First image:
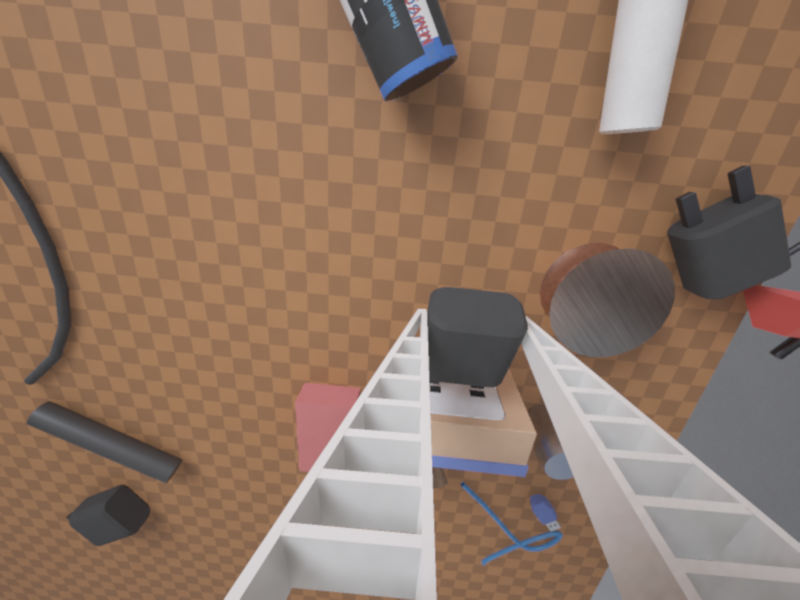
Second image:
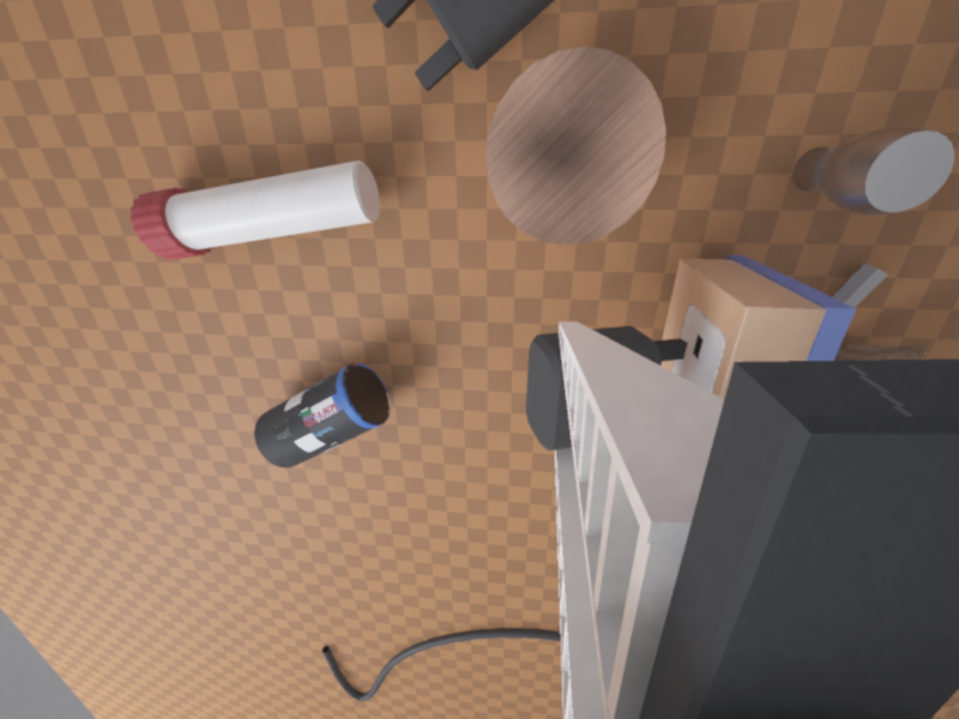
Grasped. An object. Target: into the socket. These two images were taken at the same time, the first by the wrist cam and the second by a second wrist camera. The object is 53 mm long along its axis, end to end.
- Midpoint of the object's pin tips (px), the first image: [454, 383]
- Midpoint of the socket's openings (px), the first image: [455, 391]
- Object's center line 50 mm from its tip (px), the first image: [476, 312]
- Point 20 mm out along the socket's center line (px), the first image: [461, 357]
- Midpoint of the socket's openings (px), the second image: [690, 374]
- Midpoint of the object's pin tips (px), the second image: [676, 376]
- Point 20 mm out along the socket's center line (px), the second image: [632, 371]
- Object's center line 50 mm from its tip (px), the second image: [545, 392]
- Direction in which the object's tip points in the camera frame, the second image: [0.97, -0.11, 0.20]
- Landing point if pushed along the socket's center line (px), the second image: [689, 376]
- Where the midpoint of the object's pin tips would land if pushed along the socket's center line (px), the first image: [453, 390]
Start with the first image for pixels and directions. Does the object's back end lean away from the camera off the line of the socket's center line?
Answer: No
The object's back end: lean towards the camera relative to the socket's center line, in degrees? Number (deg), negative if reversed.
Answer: 20
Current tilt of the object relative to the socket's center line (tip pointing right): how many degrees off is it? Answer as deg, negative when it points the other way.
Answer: -4
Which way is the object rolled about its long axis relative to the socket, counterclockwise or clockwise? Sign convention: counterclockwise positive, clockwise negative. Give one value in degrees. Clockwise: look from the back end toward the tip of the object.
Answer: 0
